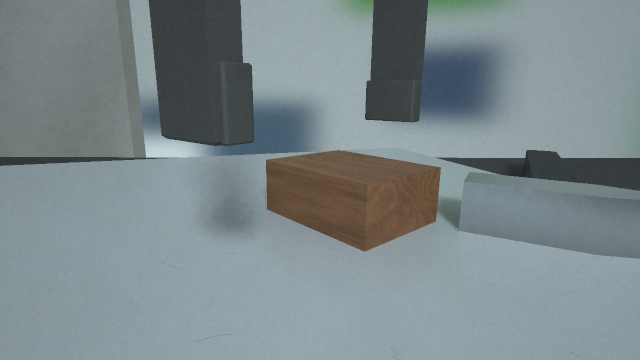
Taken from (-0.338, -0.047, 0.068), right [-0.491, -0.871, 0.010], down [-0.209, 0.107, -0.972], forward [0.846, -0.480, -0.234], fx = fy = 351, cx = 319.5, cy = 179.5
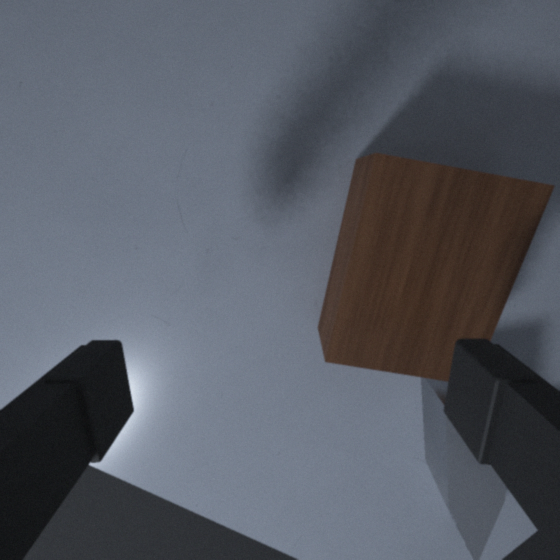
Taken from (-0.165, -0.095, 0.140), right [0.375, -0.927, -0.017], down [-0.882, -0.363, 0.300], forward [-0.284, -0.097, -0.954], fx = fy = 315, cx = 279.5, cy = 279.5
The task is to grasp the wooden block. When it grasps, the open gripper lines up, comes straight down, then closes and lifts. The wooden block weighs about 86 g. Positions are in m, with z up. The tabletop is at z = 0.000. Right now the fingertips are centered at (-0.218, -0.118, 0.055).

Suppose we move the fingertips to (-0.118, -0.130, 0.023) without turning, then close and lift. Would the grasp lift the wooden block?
No

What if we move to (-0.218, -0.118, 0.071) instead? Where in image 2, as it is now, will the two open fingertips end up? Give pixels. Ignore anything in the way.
(100, 412) and (478, 413)

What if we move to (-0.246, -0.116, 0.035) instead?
(131, 400) and (381, 400)
